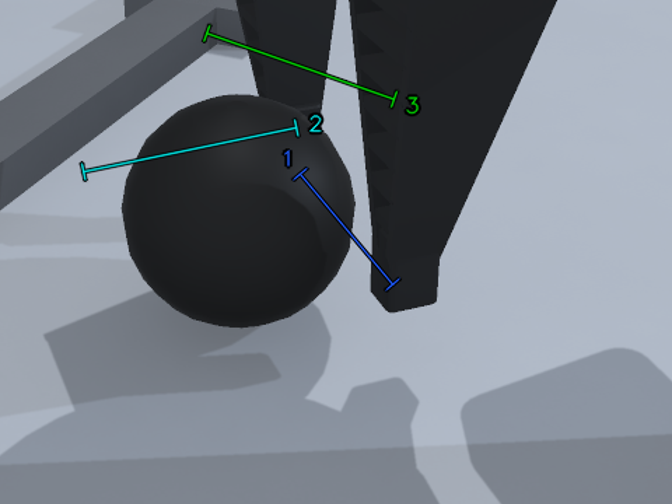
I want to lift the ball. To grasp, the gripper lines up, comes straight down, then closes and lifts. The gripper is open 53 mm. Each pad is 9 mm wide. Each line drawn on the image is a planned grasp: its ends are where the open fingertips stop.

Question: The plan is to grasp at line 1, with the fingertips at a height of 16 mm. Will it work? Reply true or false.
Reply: false
